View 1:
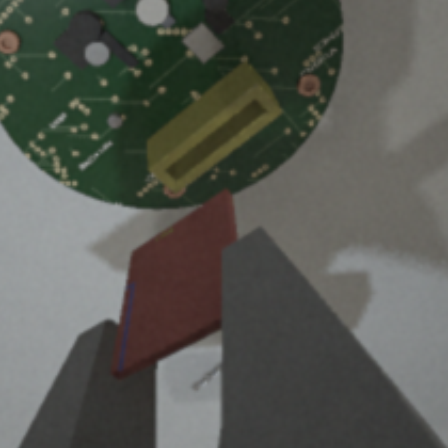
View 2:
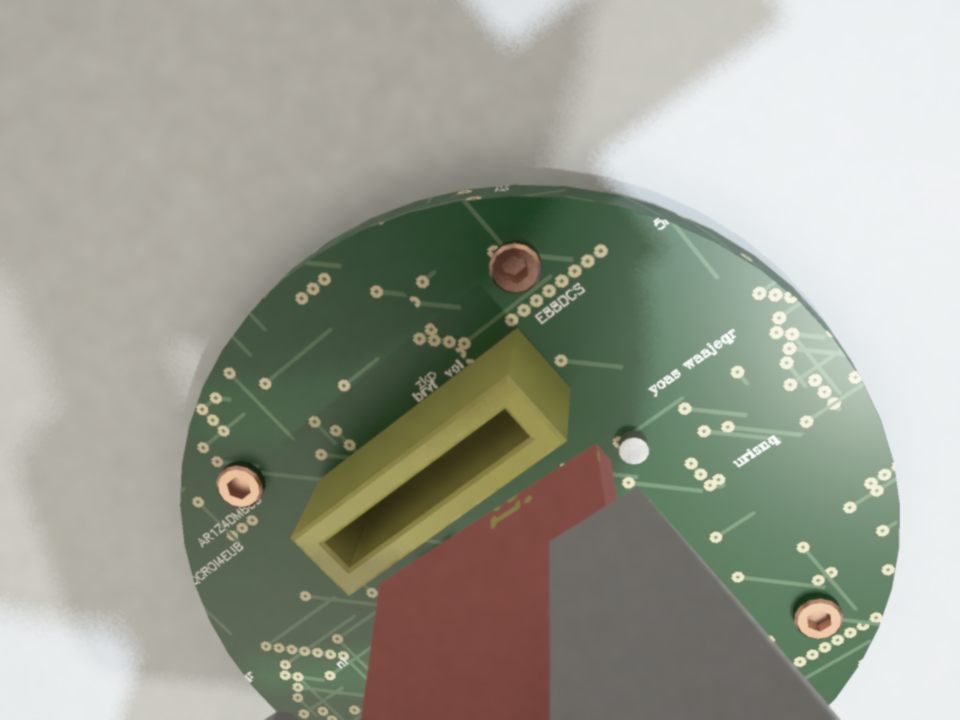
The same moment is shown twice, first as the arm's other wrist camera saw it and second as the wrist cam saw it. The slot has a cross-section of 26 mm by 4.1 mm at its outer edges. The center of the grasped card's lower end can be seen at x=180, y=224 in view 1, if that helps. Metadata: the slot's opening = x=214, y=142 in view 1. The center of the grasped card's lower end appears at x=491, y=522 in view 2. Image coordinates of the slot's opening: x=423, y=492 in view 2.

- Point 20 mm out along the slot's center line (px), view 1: x=227, y=197
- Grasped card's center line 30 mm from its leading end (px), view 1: x=174, y=339
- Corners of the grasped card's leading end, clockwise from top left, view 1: x=131, y=250, x=226, y=187, x=232, y=195, x=138, y=257
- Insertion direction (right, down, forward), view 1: [-0.08, -0.55, 0.83]
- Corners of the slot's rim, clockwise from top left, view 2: x=323, y=544, x=504, y=409, x=530, y=438, x=348, y=569
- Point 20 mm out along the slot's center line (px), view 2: x=390, y=602
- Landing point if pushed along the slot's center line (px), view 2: x=507, y=432
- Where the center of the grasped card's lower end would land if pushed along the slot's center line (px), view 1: x=175, y=173

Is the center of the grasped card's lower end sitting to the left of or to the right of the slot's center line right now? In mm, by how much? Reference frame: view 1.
Left, 9.8 mm

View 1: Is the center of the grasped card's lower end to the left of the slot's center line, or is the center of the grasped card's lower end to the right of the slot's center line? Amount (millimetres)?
Left, 9.8 mm

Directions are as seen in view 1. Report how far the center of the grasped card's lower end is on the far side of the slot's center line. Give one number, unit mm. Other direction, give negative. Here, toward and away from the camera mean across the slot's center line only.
6.3

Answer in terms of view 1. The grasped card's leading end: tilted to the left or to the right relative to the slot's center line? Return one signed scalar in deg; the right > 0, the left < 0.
4

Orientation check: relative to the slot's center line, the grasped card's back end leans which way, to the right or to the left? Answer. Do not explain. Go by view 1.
Left

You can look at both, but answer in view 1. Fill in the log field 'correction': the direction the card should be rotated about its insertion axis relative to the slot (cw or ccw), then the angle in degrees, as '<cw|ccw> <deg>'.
ccw 3

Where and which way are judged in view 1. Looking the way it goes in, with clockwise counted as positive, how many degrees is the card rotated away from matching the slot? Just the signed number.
+3

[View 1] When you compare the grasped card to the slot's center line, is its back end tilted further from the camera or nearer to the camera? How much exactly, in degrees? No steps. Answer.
Nearer, 6 deg

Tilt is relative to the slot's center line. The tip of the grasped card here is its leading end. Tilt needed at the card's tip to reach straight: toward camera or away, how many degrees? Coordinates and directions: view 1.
Toward, 6°

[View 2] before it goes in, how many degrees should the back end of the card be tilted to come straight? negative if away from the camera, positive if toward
+4°

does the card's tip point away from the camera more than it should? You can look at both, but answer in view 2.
no
